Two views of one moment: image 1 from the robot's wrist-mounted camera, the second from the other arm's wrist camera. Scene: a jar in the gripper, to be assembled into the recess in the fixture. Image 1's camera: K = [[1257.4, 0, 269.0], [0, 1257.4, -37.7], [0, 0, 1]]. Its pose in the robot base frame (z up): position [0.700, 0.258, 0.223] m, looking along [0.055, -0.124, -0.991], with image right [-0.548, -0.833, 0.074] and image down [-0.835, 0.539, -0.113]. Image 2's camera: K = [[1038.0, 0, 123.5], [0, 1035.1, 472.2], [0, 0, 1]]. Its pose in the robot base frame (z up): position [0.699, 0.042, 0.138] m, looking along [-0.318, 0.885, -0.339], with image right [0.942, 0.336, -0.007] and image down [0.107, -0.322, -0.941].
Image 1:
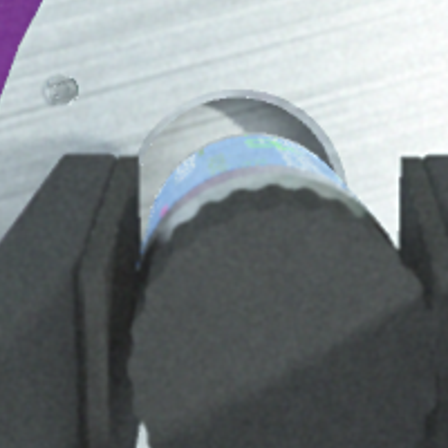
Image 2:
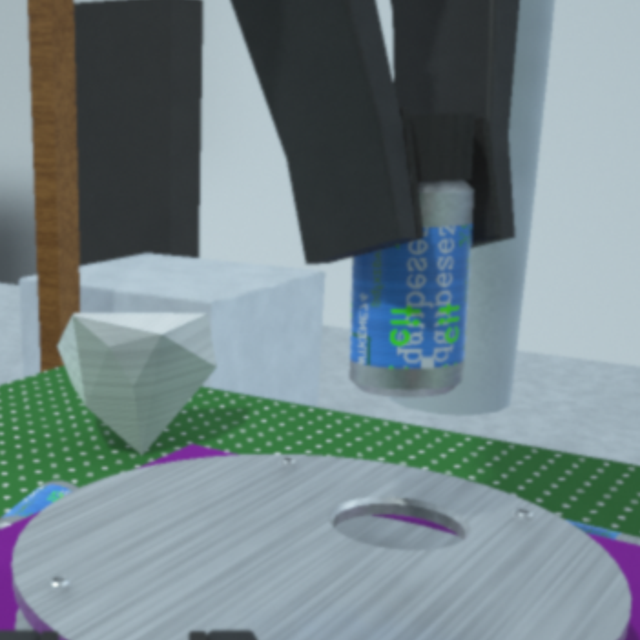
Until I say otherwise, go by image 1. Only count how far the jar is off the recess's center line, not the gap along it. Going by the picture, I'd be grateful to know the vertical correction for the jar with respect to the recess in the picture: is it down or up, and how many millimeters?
Up, 1 mm
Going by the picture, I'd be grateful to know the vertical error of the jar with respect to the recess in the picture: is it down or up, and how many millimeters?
Down, 1 mm
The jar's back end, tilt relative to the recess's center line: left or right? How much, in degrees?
1° left
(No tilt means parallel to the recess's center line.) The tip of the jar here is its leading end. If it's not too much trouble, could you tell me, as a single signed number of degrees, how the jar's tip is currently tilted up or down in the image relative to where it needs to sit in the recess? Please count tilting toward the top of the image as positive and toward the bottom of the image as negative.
+4°
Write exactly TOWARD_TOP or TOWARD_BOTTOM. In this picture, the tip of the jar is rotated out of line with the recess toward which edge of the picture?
TOWARD_TOP
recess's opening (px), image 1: (237, 201)
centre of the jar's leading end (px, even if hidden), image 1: (250, 233)
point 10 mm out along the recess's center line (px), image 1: (241, 206)
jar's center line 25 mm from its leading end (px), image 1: (262, 279)
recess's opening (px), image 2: (398, 521)
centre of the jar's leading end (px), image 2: (404, 387)
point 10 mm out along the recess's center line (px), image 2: (402, 478)
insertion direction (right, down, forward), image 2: [0.01, 0.94, 0.34]
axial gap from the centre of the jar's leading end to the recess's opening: 30 mm
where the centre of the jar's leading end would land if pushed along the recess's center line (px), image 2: (393, 520)
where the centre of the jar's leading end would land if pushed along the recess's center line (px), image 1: (237, 211)
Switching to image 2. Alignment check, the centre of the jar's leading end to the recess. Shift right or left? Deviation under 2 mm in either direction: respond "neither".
neither
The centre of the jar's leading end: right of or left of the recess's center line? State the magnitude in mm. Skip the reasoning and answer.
1 mm left
